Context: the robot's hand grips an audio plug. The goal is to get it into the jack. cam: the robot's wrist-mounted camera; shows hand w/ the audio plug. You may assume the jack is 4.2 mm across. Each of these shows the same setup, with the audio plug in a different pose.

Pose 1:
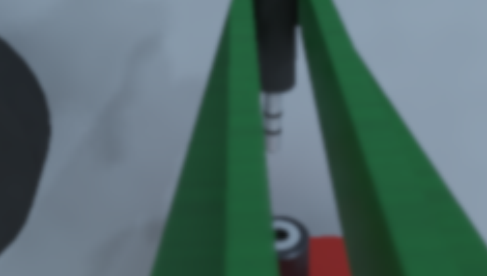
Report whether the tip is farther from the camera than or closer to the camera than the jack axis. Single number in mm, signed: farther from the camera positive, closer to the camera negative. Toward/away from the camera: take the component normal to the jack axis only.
-1.1
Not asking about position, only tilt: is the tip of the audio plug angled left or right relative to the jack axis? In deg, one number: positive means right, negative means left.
-2
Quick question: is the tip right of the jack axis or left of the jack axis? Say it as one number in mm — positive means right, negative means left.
-1.0
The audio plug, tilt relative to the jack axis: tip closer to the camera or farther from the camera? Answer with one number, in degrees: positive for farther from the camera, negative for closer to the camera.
0
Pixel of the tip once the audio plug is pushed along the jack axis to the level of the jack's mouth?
[274, 238]

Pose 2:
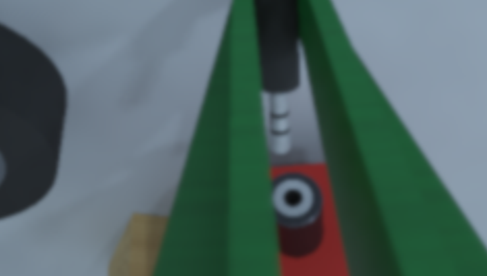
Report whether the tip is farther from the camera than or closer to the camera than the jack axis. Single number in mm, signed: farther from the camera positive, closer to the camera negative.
-0.8
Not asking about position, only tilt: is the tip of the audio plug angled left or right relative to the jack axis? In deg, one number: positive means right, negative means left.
-3
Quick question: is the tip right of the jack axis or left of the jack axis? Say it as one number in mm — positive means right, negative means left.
-1.5
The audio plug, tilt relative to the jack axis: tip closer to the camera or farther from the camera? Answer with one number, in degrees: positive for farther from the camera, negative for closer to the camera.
-24
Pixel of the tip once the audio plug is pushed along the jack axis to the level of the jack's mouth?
[286, 202]
